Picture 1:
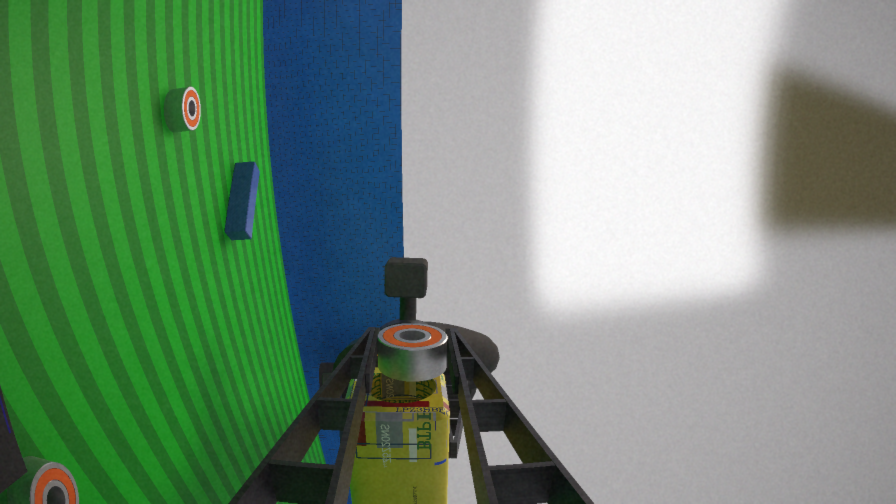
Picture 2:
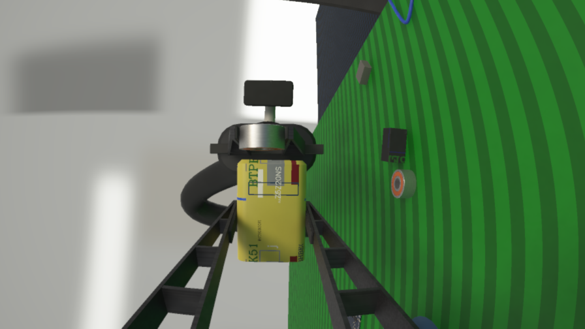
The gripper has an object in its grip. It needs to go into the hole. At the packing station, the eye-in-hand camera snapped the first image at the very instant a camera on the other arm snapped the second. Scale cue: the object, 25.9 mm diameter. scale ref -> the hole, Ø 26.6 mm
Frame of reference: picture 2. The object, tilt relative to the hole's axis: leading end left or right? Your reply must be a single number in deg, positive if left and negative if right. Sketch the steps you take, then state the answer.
Leading end at (262, 149)
10 mm back along its center line: (262, 131)
If it were straight, that would be at (262, 131)
The difference has a component of 0.2 px left
At about 1.76 px/mm, that's 0.2 / 1.76 = 0.1 mm
Its rear end leans asin(0.1 / 10) = 1° that way, so its leading end points right
Answer: -1
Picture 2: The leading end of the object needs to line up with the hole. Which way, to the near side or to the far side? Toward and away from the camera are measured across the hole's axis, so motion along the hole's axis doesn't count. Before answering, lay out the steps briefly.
Picture 2: leading end at (262, 149), hole at (269, 160)
Picture 1: leading end at (412, 365), hole at (401, 385)
Let g be the gap along the axis, d the offset away from picture 2's camera, and s the offset to the right in picture 2
s ≈ -4.3 mm
In picture 2 it looks 6.5 mm out along the axis: 1.0 g - 0.02 d = 6.5
In picture 1 it looks 7.5 mm out along the axis: 0.88 g - 0.47 d = 7.5
Solving: g = 6.4 mm, d = -3.9 mm
Answer: Far side
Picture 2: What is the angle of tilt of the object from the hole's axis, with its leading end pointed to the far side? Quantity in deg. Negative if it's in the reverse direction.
0
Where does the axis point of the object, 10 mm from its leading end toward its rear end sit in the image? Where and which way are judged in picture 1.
(412, 341)
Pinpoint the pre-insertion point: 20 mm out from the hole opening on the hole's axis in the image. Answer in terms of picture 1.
(400, 336)
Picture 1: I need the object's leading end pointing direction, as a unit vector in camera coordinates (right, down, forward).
[-0.03, 0.98, 0.20]
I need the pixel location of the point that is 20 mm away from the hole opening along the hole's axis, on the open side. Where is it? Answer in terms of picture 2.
(270, 126)
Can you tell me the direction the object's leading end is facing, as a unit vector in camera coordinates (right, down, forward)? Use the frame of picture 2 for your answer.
[0.00, 1.00, -0.02]
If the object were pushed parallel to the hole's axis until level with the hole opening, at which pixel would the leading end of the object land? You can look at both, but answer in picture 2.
(261, 160)
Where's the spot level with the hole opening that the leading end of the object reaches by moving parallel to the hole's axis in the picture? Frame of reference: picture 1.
(412, 380)
